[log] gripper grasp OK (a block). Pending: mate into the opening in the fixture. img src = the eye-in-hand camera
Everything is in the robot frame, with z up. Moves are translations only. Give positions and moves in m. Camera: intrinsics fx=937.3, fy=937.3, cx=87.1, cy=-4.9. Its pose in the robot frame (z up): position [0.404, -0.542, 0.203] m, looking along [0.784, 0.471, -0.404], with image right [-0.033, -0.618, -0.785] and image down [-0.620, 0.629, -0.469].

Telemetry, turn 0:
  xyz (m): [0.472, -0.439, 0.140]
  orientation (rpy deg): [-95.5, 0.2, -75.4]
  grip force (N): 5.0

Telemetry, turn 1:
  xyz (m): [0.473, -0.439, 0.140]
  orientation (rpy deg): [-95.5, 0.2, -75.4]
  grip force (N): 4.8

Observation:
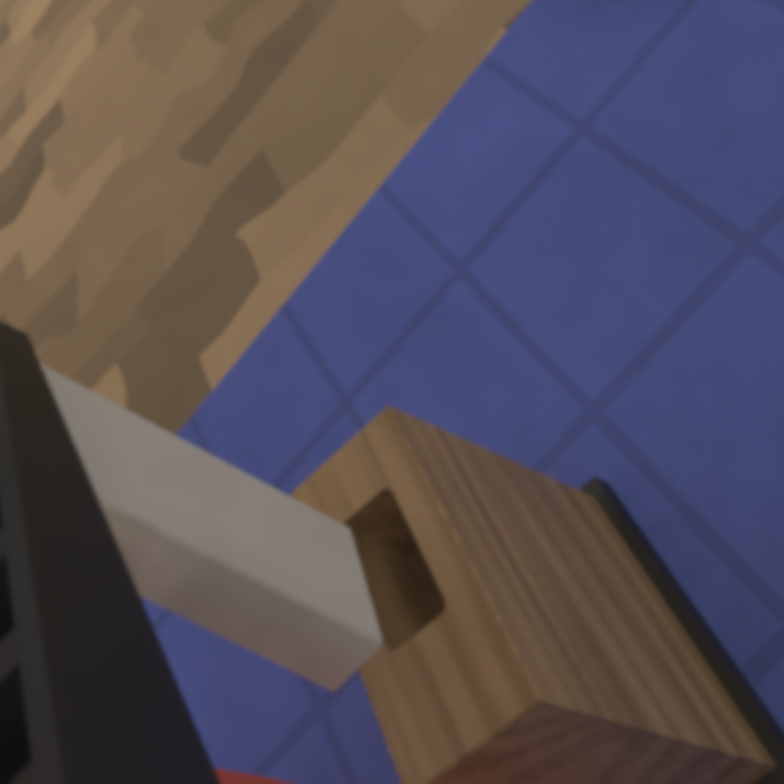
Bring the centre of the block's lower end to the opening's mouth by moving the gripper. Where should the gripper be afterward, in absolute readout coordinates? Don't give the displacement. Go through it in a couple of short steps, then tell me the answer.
Now at [0.473, -0.439, 0.140]
Move by [0.008, -0.001, -0.012]
x: 0.473 + 0.008 = 0.481
y: -0.439 - 0.001 = -0.440
z: 0.140 - 0.012 = 0.128
Final answer: [0.481, -0.440, 0.128]
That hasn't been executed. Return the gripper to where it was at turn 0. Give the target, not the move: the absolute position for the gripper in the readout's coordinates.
[0.472, -0.439, 0.140]
